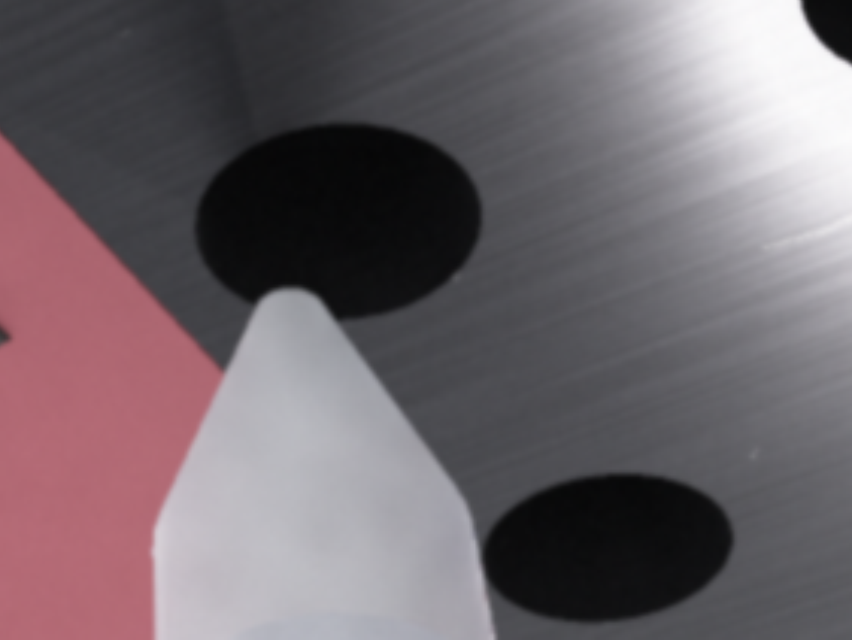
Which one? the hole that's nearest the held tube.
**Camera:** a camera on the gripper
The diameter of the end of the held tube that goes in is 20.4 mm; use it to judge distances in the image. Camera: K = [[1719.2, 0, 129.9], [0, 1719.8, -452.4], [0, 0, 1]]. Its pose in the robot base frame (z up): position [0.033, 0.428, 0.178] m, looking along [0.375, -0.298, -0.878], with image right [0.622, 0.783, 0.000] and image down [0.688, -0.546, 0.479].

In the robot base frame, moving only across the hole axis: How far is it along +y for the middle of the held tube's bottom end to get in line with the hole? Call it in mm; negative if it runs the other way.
4.7
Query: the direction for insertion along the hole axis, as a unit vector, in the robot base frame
[0.00, 0.00, -1.00]
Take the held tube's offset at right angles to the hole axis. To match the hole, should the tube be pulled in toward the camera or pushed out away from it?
Pulled in
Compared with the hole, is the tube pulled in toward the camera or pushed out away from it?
Pushed out
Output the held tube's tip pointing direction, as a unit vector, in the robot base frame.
[0.08, -0.06, -1.00]
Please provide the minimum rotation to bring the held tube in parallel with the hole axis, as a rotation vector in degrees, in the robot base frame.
[3, 5, 0]
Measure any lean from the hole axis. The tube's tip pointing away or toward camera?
away
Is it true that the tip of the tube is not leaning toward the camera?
Yes
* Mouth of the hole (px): [338, 225]
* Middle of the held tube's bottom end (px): [289, 314]
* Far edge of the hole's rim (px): [347, 320]
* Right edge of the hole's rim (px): [482, 213]
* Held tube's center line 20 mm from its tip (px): [315, 569]
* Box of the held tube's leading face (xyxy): [255, 289, 324, 340]
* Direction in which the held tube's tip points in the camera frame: [0.00, -0.39, 0.92]
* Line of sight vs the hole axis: 50.4 degrees
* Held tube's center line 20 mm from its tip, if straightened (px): [315, 589]
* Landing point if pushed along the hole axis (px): [283, 248]
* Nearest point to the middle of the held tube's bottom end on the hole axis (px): [346, 291]
